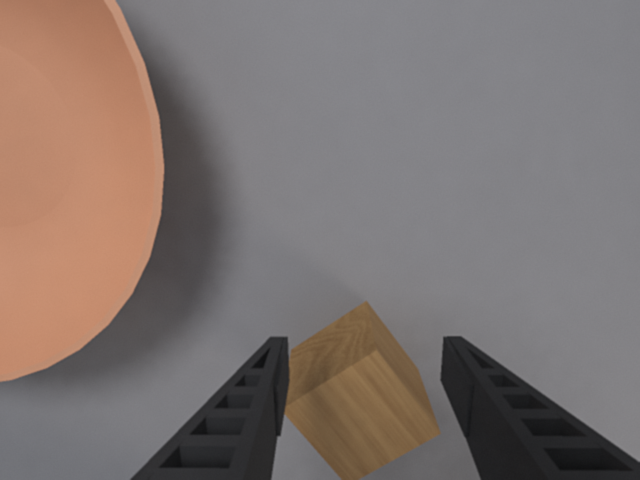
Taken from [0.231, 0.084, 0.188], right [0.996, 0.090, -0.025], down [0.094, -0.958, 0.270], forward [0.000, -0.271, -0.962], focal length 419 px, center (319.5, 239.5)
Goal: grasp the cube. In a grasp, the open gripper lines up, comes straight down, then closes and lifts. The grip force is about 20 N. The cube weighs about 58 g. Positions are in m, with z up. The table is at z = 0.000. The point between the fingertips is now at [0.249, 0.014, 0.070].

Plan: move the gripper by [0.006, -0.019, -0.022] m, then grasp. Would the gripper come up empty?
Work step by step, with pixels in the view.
Open fingertips: [306, 371] and [433, 371]
Their height above the table: 0.048 m
Way in: clear.
Between the pads: nothing. They close 0.002 m short of it.
Answer: Yes

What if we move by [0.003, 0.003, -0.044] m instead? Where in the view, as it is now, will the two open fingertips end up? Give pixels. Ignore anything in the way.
[307, 294] and [423, 293]

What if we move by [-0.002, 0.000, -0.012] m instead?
[285, 339] and [426, 338]
